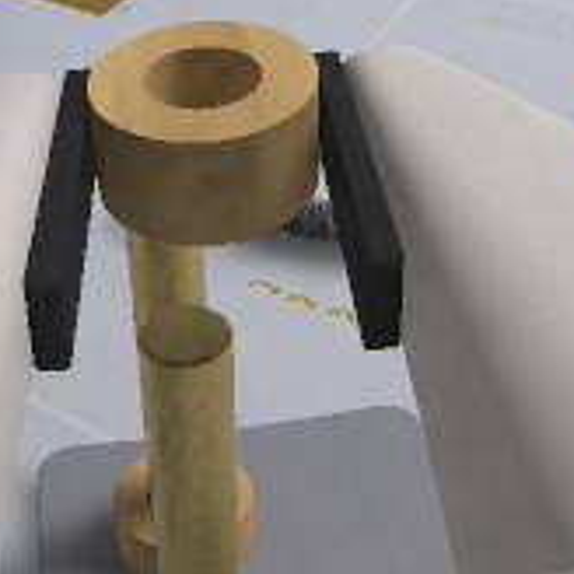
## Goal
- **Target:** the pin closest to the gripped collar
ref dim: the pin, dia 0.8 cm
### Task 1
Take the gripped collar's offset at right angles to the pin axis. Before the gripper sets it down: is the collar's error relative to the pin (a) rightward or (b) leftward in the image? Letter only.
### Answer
a
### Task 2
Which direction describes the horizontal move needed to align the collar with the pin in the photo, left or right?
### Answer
Left
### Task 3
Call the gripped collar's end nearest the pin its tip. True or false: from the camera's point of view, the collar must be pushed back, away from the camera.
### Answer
False
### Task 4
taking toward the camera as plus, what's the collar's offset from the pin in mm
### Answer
-2 mm
